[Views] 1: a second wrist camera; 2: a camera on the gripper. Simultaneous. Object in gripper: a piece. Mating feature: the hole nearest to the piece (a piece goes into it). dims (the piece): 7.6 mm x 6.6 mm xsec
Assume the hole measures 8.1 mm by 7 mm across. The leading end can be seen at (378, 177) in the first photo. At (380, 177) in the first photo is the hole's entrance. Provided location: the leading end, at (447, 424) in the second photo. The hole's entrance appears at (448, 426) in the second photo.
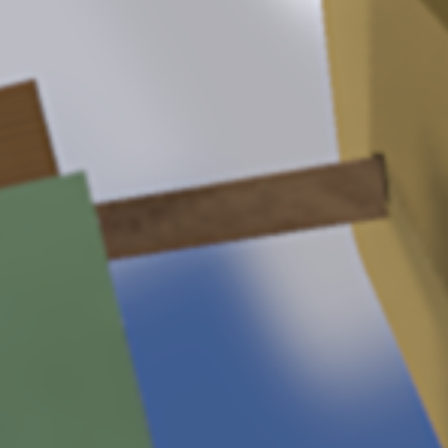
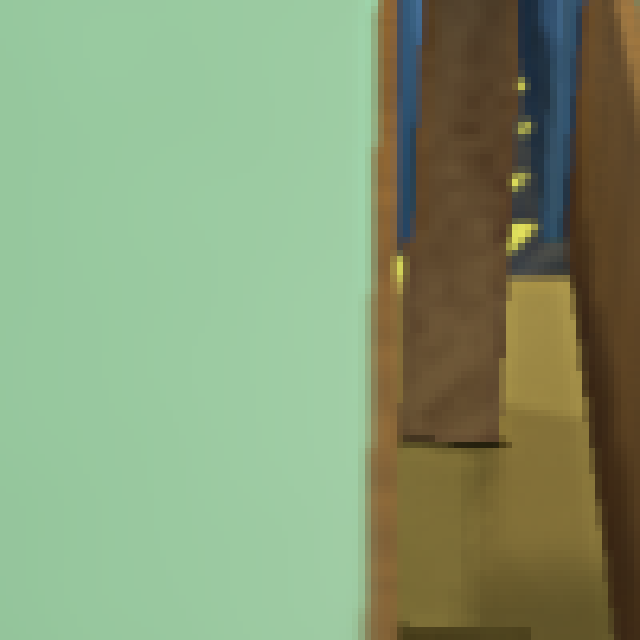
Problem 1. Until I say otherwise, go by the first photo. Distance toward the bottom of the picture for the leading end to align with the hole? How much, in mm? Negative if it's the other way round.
0
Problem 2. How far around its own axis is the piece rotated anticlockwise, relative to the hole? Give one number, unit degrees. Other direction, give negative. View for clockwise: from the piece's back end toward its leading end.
0
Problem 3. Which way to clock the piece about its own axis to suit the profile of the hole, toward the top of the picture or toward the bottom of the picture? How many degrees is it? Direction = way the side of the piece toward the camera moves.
0°
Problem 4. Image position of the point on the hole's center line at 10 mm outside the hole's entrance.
(283, 192)
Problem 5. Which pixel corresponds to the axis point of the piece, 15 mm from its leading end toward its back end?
(234, 201)
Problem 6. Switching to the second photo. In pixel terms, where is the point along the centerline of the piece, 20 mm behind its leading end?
(457, 191)
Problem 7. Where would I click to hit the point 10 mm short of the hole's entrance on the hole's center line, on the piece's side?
(453, 314)
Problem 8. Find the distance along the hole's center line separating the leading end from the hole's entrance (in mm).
0
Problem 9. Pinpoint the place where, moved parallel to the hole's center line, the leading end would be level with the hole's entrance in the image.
(447, 425)
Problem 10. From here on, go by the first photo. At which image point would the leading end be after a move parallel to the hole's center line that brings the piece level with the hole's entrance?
(380, 177)
